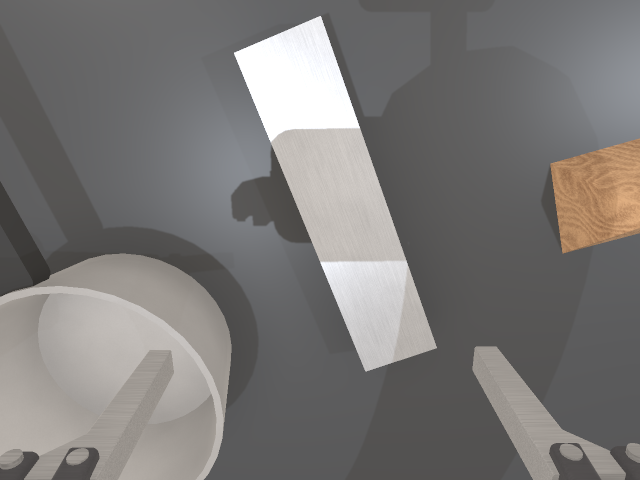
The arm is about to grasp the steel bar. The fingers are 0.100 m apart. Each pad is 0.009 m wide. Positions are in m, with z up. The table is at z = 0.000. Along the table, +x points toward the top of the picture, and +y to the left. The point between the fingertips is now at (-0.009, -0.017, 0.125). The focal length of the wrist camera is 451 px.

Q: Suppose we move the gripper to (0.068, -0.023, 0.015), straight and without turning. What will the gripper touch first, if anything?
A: Nothing

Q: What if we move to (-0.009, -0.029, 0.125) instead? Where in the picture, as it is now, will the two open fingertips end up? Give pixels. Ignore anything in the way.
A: (210, 361) and (511, 358)

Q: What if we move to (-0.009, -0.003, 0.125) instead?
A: (133, 361) and (433, 358)

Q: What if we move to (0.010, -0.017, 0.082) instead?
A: (200, 263) and (444, 260)

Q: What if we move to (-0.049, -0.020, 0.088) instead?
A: (215, 393) and (445, 391)
